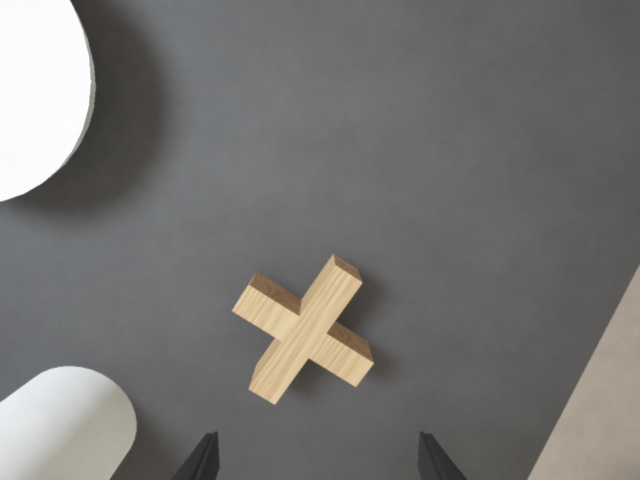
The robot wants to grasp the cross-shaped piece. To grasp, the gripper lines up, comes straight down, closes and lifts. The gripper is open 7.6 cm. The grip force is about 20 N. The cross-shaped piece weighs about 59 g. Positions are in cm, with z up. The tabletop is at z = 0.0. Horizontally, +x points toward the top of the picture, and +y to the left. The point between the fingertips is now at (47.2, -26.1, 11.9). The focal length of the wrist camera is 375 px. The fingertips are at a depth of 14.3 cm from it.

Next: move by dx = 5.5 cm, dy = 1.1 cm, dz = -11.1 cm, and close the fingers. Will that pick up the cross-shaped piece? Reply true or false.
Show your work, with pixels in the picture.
Open fingertips: (242, 248) and (360, 248)
Their height above the table: 0.8 cm
Way in: clear.
The fingers overlap it by 2.1 cm from their tips.
They only catch its edge, so the first finger pushes it aside.
Answer: false

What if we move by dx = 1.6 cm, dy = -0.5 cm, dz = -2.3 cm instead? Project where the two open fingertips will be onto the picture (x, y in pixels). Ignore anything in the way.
(243, 376) and (418, 376)

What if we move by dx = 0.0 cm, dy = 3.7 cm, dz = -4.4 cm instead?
(168, 383) and (321, 383)
